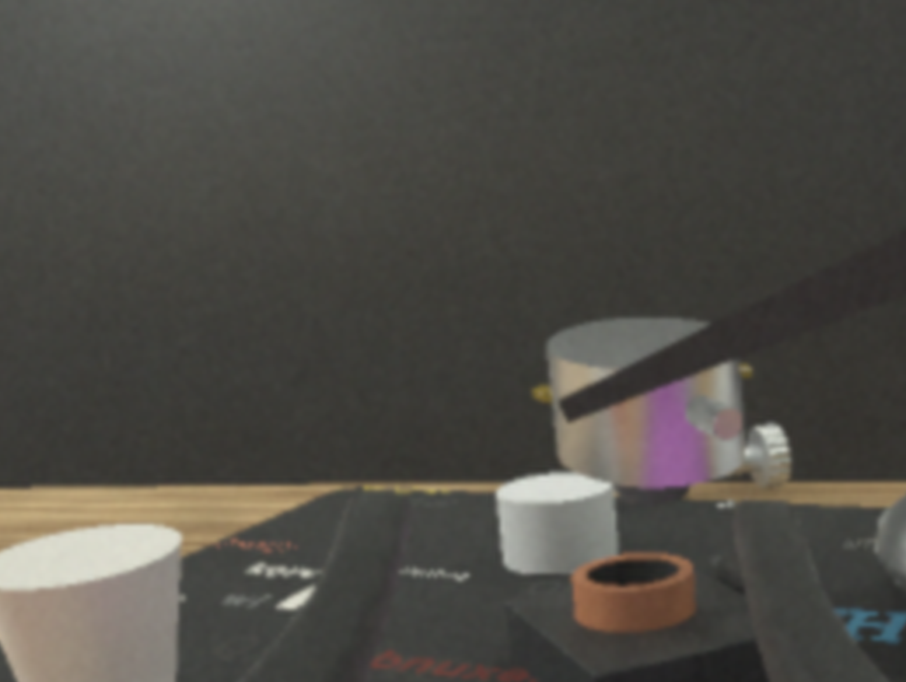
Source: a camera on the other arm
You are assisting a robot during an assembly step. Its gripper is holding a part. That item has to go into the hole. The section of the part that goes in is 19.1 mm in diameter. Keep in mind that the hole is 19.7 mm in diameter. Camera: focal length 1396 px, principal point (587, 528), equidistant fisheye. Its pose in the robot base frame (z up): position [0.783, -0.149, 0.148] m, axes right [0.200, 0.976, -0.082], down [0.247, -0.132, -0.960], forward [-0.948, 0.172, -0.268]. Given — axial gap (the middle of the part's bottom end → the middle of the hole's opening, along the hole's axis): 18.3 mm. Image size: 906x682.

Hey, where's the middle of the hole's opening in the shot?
(632, 571)
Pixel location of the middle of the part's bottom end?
(653, 492)
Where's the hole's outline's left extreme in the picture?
(585, 575)
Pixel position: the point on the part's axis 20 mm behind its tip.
(645, 395)
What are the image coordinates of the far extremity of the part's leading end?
(652, 480)
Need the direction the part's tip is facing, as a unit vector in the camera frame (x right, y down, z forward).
[0.09, 0.93, 0.36]
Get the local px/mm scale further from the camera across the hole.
1.5
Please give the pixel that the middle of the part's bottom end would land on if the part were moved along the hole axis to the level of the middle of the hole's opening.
(660, 580)
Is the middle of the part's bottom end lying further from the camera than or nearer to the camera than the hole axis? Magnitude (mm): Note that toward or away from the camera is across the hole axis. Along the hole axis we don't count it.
Unclear from this view: probably between 15.0 mm nearer and 4.0 mm nearer. I'd look again from closer, or from another side.
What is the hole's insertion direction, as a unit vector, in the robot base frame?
[0.00, 0.00, -1.00]
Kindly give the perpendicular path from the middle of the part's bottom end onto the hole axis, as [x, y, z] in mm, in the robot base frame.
[-8.0, -3.8, 0.0]
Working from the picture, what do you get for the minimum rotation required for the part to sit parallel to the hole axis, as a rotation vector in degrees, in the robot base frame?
[-2, -5, 0]
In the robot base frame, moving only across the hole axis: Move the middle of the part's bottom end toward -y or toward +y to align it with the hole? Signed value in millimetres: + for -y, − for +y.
3.8
